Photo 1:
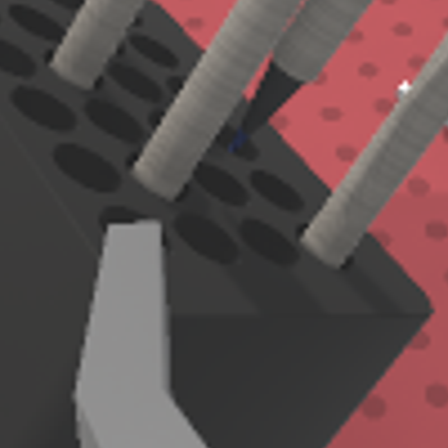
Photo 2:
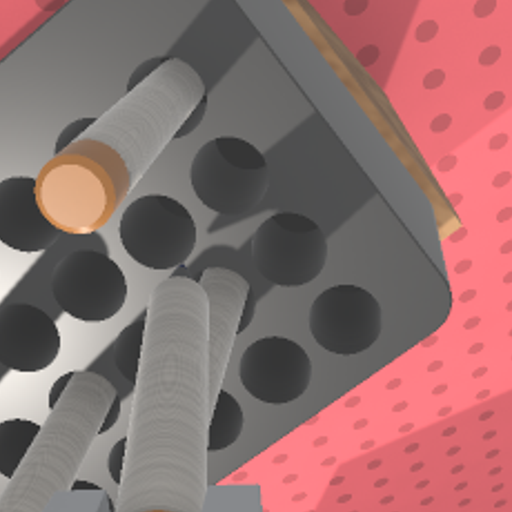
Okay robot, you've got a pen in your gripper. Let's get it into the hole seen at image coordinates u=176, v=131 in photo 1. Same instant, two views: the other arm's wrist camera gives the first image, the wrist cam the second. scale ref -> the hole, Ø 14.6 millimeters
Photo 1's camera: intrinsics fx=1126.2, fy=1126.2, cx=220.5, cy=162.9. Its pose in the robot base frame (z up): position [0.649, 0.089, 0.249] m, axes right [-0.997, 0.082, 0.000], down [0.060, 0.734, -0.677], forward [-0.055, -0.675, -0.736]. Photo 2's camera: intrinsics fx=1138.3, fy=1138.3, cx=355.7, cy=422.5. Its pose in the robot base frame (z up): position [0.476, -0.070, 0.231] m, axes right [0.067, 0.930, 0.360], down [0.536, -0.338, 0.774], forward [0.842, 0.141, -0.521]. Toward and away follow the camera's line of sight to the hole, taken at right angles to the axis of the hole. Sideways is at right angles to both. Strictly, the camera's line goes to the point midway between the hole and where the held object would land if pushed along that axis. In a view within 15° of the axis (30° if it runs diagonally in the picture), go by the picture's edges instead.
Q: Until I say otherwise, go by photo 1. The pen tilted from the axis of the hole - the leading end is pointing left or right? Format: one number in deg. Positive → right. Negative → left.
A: -2
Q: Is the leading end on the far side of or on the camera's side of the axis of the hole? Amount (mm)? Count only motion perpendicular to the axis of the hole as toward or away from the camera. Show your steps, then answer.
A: Photo 1: leading end at (230, 151), hole at (176, 131)
Photo 2: leading end at (182, 265), hole at (89, 286)
Let g be the gap along the axis, d the offset away from photo 1's camera, and s the offset to the right in photo 1
s ≈ 11.5 mm
In photo 1 it looks 2.3 mm out along the axis: 0.93 g + 0.37 d - 0.01 s = 2.3
In photo 2 it looks 11.5 mm across the axis (right is positive): -0.91 d - 0.41 s = 11.5
Solving: g = 9.7 mm, d = -17.8 mm
=> camera's side, 17.8 mm
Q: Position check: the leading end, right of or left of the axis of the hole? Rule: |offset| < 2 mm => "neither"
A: right
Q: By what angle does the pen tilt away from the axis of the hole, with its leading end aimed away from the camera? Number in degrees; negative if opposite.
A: 7
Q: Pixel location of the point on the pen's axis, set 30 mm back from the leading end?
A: (315, 33)
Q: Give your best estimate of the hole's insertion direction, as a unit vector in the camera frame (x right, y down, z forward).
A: [-0.51, 0.77, 0.37]
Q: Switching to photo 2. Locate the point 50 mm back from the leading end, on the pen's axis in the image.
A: (173, 367)
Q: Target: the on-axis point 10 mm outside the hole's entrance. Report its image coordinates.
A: (77, 303)
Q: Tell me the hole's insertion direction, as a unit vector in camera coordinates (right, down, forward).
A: [0.01, -0.42, 0.91]
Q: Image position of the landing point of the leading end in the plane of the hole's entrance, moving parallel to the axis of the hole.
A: (189, 250)
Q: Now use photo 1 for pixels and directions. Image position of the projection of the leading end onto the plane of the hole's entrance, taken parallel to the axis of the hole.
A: (205, 189)
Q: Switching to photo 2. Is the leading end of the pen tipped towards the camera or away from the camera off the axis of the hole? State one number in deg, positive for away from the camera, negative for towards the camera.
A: 4
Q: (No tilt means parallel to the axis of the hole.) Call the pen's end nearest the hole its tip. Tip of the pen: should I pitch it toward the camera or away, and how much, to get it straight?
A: Toward, 4°
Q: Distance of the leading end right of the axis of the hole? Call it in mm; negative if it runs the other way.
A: 12.8
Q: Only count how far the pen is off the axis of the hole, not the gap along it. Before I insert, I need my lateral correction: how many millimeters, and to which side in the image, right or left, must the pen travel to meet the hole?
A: 12.8 mm, left
